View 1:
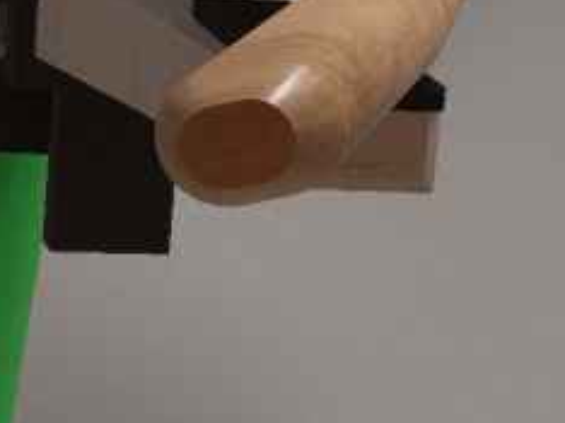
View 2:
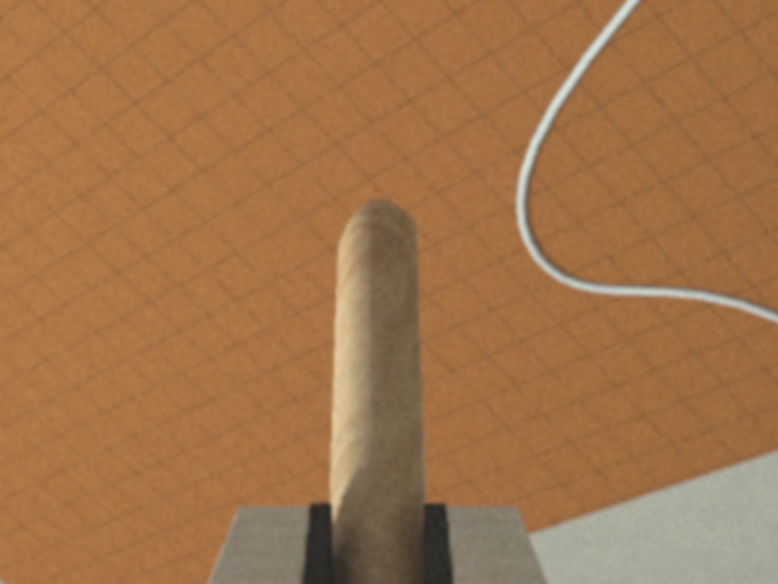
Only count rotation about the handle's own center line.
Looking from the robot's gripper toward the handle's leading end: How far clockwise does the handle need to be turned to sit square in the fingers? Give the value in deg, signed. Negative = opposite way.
-19
